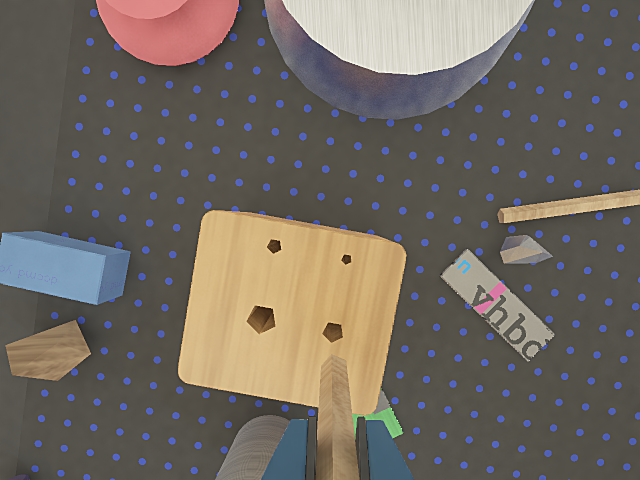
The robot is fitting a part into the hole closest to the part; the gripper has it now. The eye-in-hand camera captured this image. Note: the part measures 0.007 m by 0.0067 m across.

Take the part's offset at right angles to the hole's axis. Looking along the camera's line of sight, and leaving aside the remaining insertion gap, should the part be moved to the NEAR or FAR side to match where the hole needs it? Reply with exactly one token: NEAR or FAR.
NEAR
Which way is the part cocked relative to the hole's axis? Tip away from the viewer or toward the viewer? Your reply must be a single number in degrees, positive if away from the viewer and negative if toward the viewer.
0.0
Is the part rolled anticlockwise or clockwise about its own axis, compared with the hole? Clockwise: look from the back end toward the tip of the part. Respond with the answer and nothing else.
clockwise
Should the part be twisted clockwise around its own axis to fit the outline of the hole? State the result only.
no
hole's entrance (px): [333, 332]
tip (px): [334, 366]
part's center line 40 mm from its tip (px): [337, 460]
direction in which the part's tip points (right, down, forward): [0.01, -0.06, 1.00]
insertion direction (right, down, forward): [0.01, -0.06, 1.00]
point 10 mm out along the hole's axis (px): [333, 341]
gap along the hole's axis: 27.1 mm
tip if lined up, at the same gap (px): [333, 362]
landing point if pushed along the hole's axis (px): [333, 336]
